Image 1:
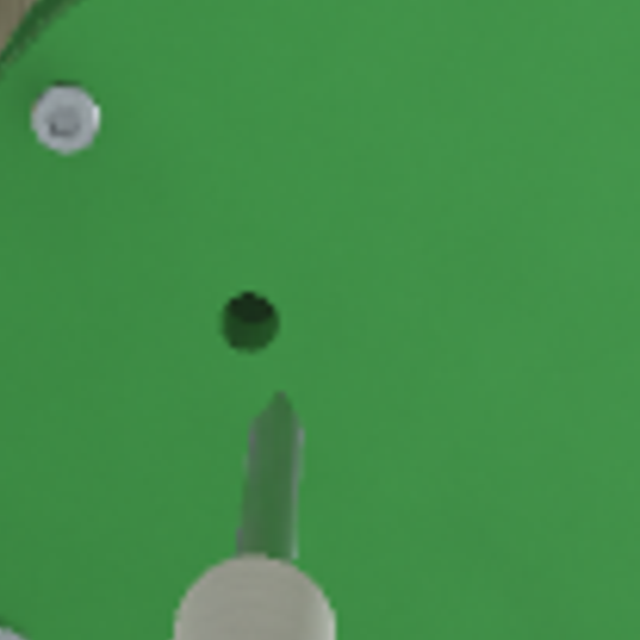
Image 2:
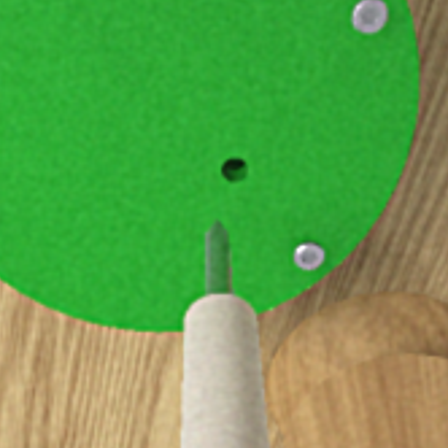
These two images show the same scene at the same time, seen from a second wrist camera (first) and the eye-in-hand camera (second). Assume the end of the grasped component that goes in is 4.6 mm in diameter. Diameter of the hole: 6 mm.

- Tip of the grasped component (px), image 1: (281, 394)
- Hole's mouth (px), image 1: (249, 322)
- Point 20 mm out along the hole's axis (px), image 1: (235, 422)
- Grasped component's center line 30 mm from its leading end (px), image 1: (261, 583)
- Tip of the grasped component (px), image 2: (216, 220)
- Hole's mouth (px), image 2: (234, 169)
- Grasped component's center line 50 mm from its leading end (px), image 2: (222, 372)
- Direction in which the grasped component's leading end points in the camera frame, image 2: [0.02, -0.56, 0.83]
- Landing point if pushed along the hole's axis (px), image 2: (215, 179)
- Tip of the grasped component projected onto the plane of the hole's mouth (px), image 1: (291, 299)
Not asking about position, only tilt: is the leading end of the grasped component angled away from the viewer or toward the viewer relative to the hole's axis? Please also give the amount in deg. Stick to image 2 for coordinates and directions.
0 deg
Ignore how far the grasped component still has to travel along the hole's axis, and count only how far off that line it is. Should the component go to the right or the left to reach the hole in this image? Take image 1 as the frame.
The left
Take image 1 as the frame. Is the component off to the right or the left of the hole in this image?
The right
